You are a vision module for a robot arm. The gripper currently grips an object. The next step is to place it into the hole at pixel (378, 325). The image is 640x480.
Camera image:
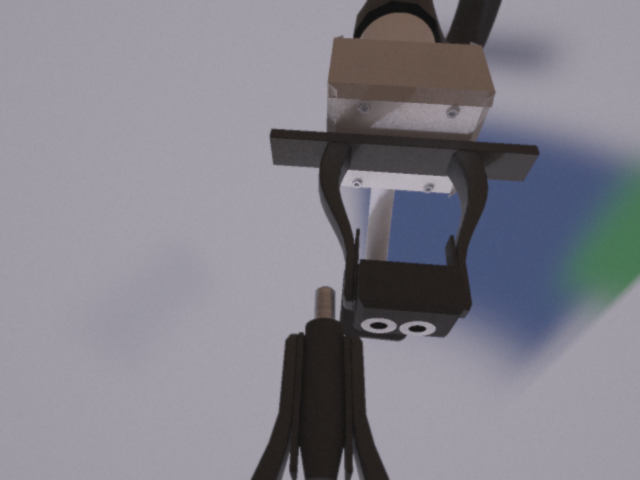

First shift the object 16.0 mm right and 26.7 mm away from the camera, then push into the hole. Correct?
Not yet. Swing the object's back end 3.9° left and 4.8° away from the camera, pivoting on its tip. Then make that move, and push it straight in.
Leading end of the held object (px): [325, 289]
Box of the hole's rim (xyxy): [369, 321, 387, 329]
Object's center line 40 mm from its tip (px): [321, 459]
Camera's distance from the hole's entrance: 13.0 cm
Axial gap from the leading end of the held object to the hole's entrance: 2.6 mm
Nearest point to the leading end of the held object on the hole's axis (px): [378, 333]
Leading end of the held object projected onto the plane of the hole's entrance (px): [326, 281]
